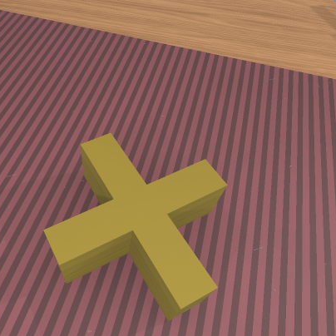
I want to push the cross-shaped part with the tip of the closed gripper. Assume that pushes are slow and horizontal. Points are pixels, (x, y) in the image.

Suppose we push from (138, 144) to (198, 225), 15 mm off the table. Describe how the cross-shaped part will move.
It slides, and turns clockwise by about 35° (seen from above).
